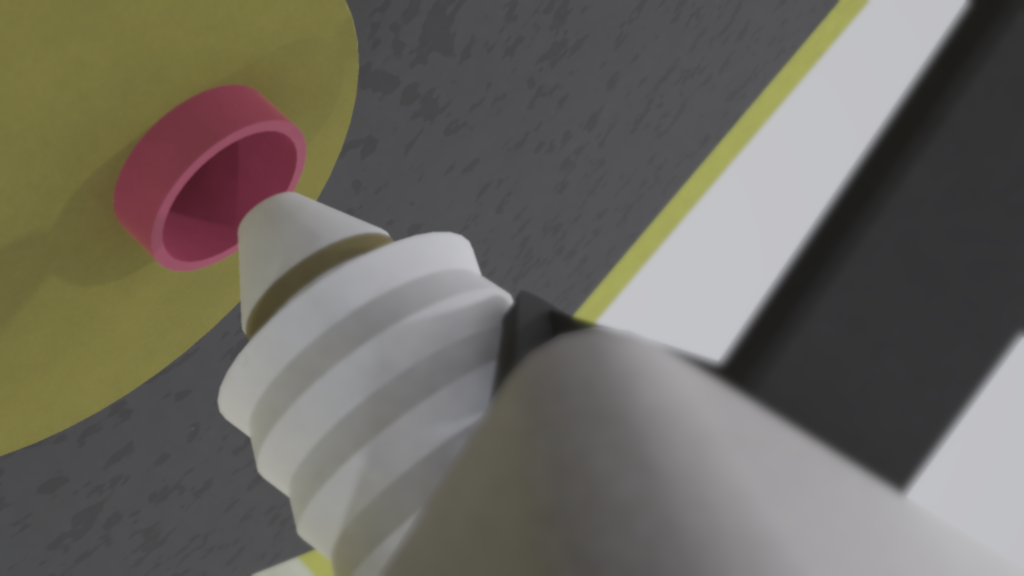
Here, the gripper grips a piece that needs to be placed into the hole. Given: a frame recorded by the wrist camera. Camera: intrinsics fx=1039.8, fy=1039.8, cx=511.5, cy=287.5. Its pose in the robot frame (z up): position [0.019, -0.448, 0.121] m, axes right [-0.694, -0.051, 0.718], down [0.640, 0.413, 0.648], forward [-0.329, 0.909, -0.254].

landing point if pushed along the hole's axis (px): (222, 171)
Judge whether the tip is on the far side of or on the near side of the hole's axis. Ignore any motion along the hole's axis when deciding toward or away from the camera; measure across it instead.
near side
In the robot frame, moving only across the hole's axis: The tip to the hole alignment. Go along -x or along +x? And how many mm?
0.1 mm +x
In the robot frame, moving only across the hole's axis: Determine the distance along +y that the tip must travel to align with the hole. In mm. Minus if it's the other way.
8.3
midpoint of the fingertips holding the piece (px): (453, 459)
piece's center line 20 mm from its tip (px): (343, 319)
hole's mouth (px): (232, 198)
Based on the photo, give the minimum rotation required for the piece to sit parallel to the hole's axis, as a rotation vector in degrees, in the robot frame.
[0, -10, 0]
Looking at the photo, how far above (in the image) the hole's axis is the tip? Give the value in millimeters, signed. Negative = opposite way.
1.9
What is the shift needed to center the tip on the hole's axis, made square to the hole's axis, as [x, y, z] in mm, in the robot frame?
[0.1, 8.3, 0.0]
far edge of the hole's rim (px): (260, 224)
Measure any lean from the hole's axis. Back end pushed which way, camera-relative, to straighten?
Away from the camera.
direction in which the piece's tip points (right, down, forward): [-0.59, -0.75, 0.30]
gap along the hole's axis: 11.2 mm
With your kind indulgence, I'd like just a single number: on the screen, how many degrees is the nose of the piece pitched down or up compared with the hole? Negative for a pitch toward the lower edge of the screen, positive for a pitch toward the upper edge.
+10°
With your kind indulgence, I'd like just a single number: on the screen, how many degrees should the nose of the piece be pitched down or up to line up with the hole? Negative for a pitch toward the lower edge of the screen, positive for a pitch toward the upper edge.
-10°
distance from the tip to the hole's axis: 8.3 mm
